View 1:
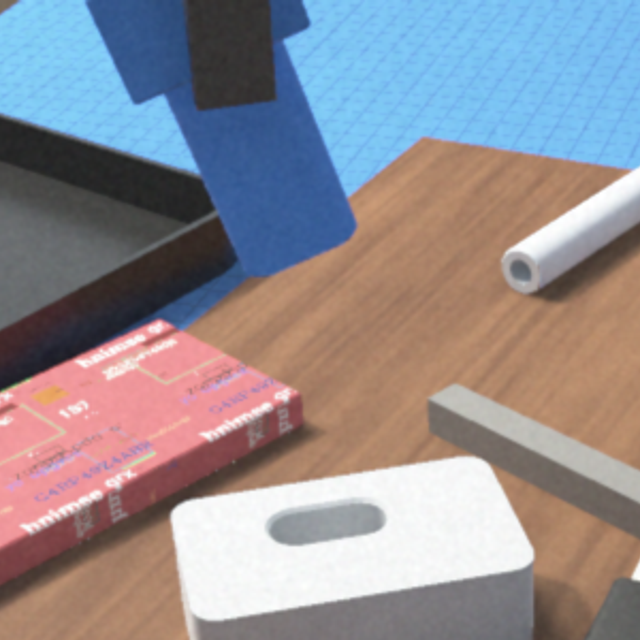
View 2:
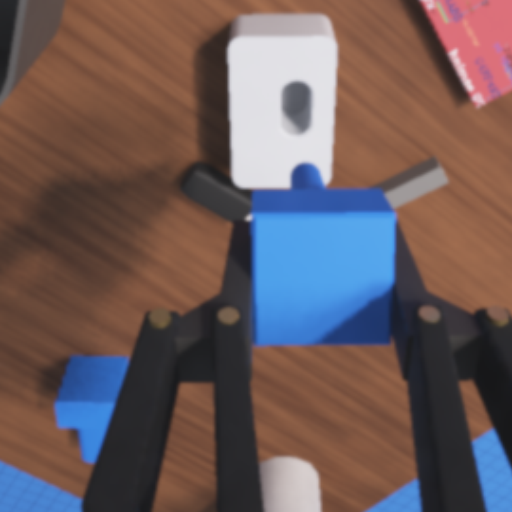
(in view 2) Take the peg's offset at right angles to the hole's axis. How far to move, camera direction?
1 mm away from the camera.
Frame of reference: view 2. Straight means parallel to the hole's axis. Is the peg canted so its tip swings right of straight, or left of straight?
Left
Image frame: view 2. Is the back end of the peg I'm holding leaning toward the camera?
Yes.
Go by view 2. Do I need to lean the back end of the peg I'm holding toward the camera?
No.
